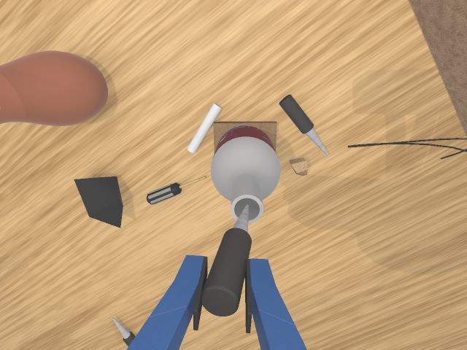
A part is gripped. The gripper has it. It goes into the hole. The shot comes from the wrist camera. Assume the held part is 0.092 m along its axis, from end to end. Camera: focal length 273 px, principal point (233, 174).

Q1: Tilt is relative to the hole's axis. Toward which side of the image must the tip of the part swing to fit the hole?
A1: Left
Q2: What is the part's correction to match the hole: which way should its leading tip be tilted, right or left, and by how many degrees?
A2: Left, 9 degrees
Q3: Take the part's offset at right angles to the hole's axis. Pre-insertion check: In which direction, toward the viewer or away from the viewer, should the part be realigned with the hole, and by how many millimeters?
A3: Away from the viewer, 4 mm
